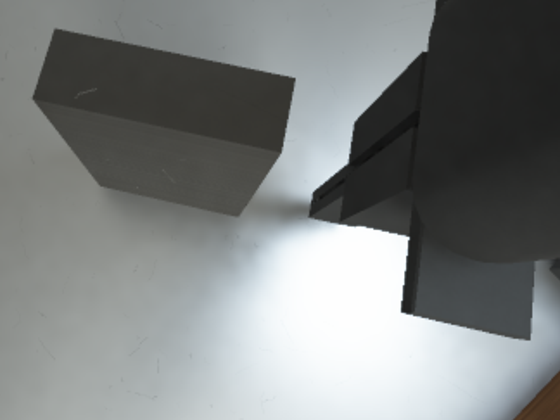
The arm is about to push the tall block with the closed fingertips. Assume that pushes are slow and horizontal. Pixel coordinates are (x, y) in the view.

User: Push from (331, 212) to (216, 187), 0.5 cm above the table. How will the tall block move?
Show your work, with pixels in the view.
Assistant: In the view, it goes mostly left.
The center of mass is at (170, 147). Projected to the push's height, it's at (173, 177).
The push's line passes through the center of mass.
Pushing left, through the center of mass, slides it with almost no turn.
Answer: It slides along with almost no turn.
